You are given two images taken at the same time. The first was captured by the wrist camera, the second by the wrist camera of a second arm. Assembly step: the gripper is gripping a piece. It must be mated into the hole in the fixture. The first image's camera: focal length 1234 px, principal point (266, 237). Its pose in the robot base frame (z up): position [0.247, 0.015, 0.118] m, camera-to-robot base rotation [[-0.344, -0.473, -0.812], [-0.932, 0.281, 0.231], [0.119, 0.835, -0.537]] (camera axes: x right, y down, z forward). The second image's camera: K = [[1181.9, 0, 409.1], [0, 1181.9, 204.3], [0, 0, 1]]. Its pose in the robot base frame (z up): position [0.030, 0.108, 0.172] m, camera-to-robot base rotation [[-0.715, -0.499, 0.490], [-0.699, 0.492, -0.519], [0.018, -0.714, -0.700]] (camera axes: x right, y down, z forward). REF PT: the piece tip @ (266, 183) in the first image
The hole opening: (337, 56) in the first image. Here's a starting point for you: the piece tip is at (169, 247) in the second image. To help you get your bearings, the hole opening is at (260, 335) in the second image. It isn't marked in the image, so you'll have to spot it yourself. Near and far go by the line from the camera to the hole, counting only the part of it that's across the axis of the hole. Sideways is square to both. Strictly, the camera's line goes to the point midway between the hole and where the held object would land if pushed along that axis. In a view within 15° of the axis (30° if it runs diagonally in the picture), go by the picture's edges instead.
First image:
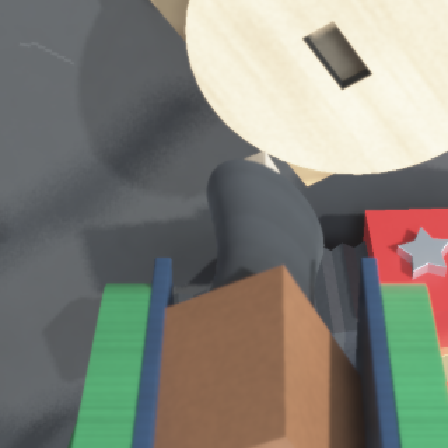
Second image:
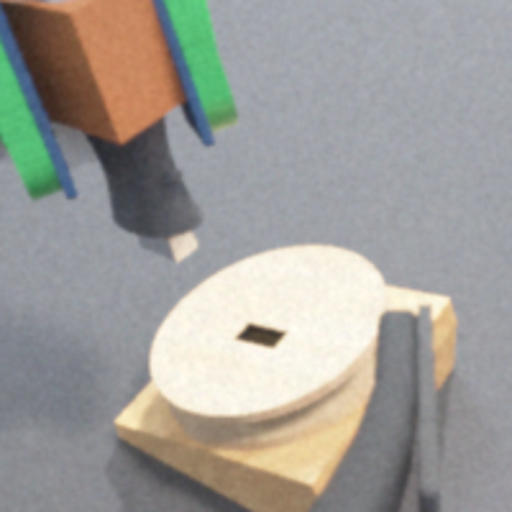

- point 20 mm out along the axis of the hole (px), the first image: (333, 157)
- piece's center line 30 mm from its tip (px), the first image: (266, 394)
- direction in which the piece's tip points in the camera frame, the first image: [0.00, -0.67, 0.74]
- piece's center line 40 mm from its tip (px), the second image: (77, 9)
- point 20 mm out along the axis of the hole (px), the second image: (218, 241)
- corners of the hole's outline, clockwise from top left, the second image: (248, 321), (289, 331), (273, 350), (232, 340)
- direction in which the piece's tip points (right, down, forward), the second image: [0.20, 0.82, 0.54]
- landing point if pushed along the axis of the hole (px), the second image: (223, 359)
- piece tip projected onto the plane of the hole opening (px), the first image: (278, 62)

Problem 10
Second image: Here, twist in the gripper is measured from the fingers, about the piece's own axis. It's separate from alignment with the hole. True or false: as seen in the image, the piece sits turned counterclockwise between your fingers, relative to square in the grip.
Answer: True

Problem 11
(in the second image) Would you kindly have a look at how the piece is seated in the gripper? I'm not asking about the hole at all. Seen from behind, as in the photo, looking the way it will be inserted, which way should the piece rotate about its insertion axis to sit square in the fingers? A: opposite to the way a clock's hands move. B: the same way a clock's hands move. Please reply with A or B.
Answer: B

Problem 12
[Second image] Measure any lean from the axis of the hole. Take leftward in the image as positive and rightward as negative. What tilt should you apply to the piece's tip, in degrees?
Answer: -4°

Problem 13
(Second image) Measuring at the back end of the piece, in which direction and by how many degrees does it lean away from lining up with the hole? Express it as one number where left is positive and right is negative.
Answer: -4°

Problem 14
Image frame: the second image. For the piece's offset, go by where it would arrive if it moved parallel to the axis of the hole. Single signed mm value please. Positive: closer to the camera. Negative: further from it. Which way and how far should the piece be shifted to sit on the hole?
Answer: -1.4

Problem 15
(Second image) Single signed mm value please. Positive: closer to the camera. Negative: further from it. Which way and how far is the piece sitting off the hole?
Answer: 1.4

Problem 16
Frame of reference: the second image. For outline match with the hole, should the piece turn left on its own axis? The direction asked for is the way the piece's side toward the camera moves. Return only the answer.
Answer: no

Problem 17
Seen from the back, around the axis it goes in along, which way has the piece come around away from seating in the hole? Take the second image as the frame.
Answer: Clockwise
